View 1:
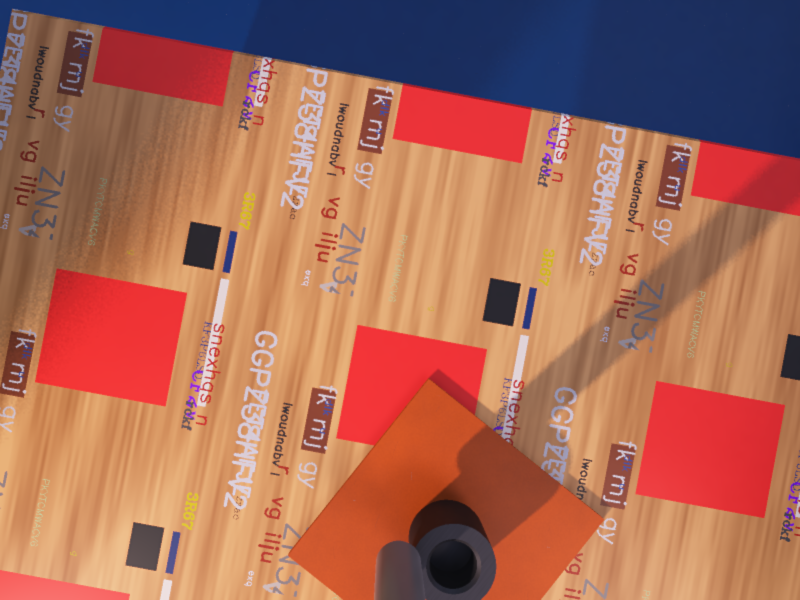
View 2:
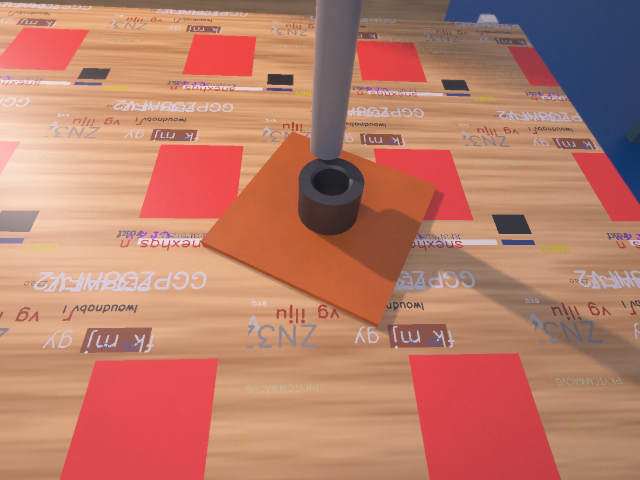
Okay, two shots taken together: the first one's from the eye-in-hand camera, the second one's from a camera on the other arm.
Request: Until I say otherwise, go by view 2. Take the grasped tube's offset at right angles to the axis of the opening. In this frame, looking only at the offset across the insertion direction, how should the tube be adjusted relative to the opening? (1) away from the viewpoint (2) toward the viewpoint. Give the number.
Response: 2

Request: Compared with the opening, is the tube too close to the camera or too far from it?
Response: Too far

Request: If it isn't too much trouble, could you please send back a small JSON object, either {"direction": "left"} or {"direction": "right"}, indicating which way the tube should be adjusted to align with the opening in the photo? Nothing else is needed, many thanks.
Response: {"direction": "right"}
